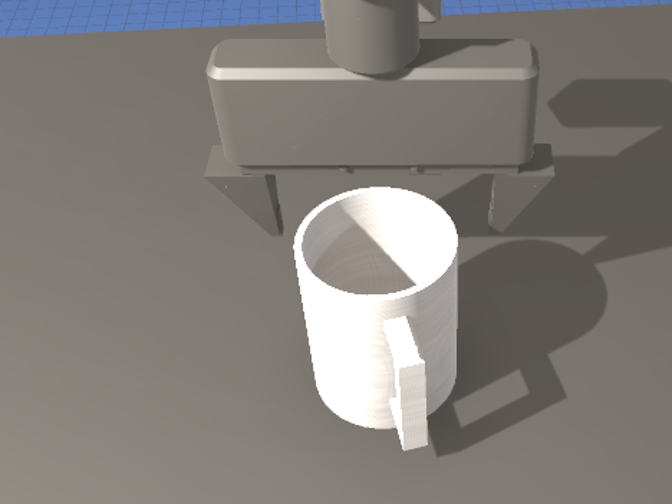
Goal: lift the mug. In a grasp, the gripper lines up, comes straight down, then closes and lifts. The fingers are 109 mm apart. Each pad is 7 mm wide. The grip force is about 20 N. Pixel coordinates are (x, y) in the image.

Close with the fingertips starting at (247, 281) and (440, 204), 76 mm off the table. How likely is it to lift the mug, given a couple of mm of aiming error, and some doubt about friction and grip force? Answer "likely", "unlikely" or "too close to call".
too close to call
